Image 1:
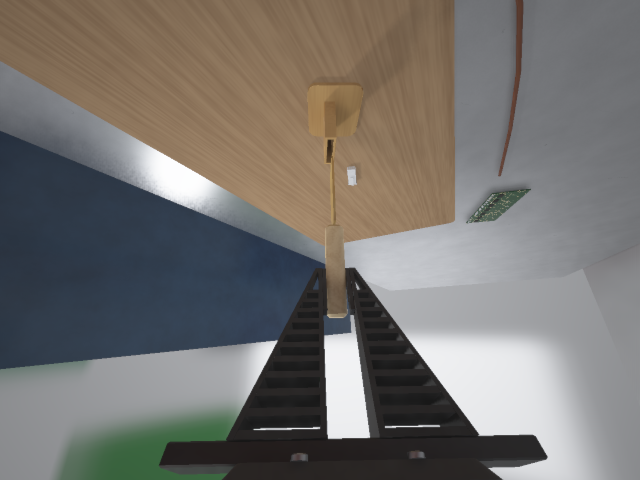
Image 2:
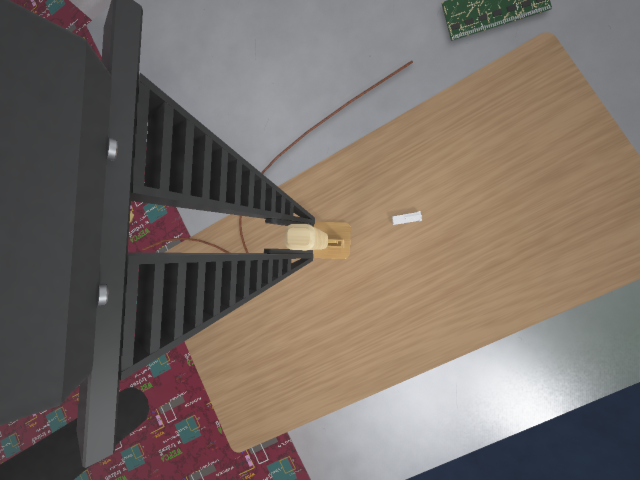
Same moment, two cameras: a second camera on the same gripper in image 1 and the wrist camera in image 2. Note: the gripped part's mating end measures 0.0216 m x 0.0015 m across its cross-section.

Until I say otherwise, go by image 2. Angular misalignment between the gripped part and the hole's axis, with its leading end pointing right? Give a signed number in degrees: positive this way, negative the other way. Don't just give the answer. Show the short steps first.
Leading end at [327, 242]
50 mm back along its center line: [319, 240]
If it were straight, that would be at [319, 240]
The difference has a component of 0.1 px left
At about 1.37 px/mm, that's 0.1 / 1.37 = 0.1 mm
Its tail end leans asin(0.1 / 50) = 0° that way
=> 0
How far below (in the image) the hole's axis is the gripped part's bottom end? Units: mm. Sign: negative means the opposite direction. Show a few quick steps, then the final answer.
Leading end at [327, 242], hole at [328, 243]
Gap along the axis ≈ 9.4 mm
Pushed straight in, it lands at [328, 242]
Its miss has a component of 0.9 px up in the image
Scale that way ≈ 1.02 px/mm
Offset = 0.9 / 1.02 = 0.9 mm
=> -0.9
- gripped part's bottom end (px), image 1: [331, 161]
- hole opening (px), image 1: [329, 152]
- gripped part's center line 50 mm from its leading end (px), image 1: [333, 221]
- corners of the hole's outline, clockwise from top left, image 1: [327, 139], [333, 139], [331, 162], [326, 162]
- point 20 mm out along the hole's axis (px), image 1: [330, 173]
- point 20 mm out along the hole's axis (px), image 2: [326, 242]
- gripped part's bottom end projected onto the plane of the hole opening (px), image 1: [331, 151]
